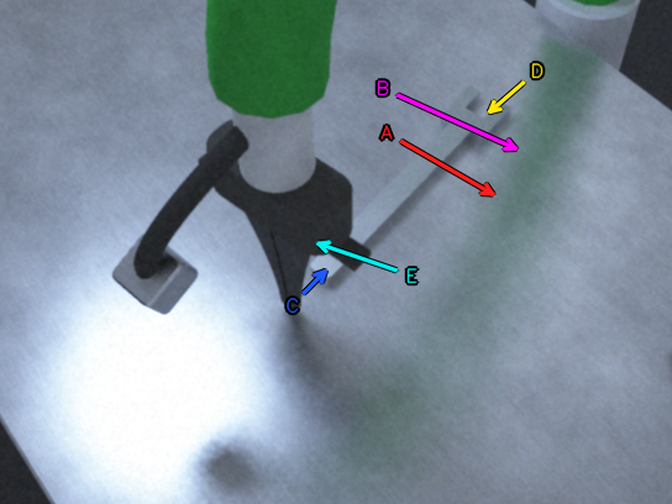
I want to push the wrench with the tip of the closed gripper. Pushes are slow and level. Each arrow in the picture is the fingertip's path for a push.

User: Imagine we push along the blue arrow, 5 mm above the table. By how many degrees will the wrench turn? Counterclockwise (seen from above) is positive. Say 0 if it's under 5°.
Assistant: 0
